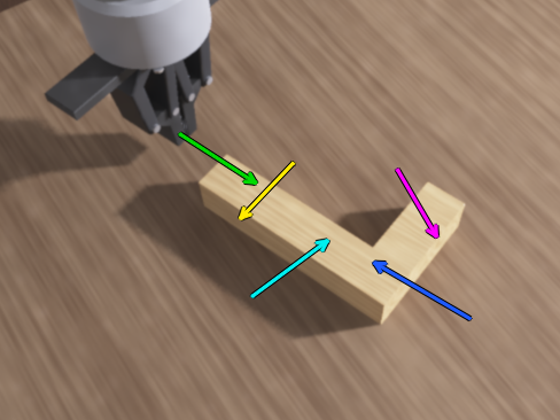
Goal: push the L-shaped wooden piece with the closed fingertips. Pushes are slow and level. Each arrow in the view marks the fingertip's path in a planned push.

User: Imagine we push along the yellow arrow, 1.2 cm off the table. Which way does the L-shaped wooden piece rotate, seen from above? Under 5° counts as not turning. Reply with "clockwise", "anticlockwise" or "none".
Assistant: anticlockwise
